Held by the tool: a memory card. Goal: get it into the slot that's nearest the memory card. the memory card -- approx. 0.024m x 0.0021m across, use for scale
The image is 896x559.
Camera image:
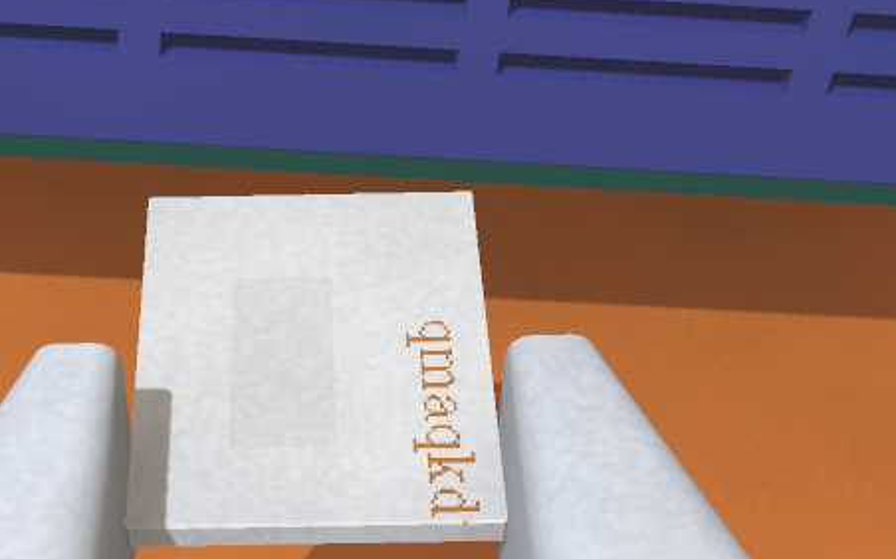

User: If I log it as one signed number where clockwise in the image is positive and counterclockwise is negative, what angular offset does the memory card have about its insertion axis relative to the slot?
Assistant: -5.6°
